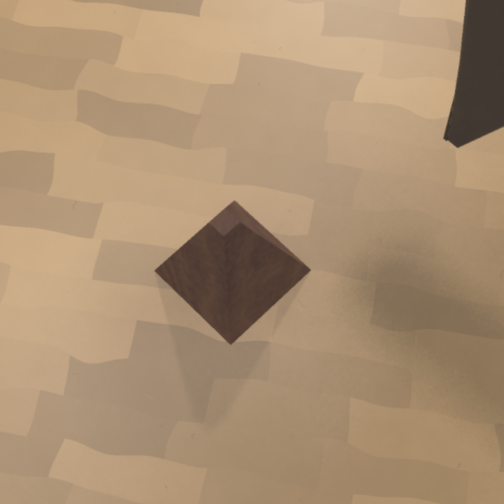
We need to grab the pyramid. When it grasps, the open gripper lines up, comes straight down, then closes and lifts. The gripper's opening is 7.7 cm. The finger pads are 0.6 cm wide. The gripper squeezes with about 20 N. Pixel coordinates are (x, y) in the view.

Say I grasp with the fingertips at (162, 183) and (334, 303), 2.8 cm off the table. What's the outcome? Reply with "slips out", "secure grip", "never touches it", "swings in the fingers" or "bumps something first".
secure grip
